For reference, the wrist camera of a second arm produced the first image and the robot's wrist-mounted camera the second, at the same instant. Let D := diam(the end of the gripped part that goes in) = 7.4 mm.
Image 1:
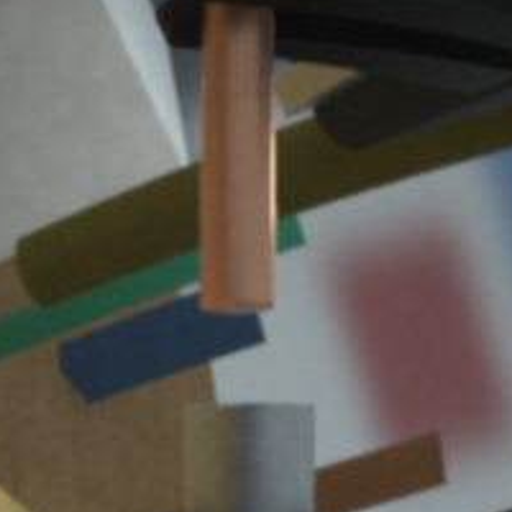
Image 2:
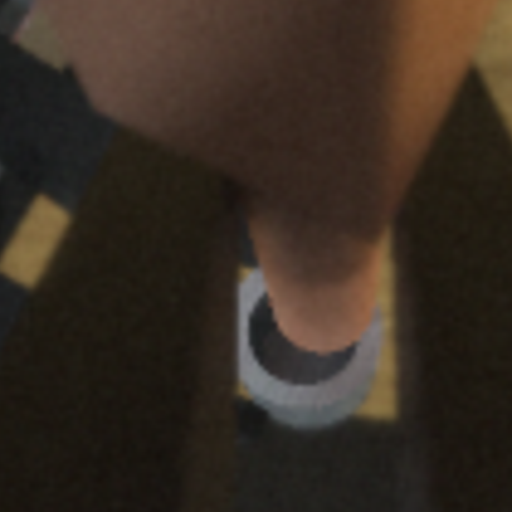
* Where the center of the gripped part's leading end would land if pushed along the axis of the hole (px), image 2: [325, 324]
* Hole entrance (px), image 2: [303, 330]
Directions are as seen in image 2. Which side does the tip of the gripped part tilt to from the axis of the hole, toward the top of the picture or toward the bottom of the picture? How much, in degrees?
0°
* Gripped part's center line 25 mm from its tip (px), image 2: [318, 225]
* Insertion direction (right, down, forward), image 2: [0.04, 0.44, 0.90]
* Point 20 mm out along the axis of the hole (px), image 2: [296, 284]
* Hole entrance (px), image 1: [249, 405]
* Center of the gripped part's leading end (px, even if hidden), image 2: [323, 304]
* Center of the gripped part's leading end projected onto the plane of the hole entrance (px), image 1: [237, 404]
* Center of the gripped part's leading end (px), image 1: [237, 309]
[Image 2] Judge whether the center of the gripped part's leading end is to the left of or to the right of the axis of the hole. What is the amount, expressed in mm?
1.7 mm right
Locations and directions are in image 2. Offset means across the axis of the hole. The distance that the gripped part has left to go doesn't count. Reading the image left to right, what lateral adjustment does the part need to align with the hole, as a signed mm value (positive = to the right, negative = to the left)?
-1.7 mm
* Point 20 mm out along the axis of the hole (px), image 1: [249, 204]
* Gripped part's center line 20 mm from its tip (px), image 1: [237, 122]
